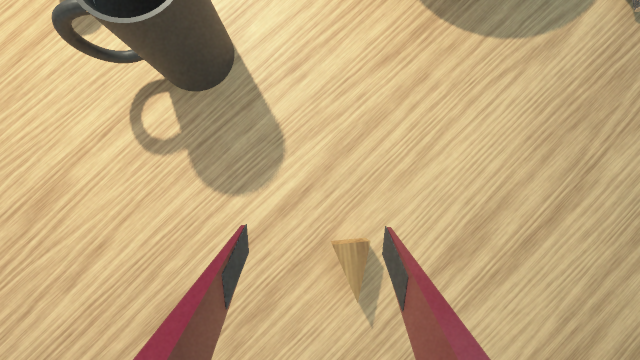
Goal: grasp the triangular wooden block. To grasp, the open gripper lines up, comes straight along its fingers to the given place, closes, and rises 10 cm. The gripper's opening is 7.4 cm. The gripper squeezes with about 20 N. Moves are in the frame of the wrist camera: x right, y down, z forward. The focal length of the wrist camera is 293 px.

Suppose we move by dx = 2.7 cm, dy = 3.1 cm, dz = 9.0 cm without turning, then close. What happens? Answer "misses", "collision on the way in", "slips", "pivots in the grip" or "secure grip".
secure grip

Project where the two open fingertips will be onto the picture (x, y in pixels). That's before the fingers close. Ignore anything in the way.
(305, 254) and (391, 255)

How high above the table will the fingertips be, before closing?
0.8 cm
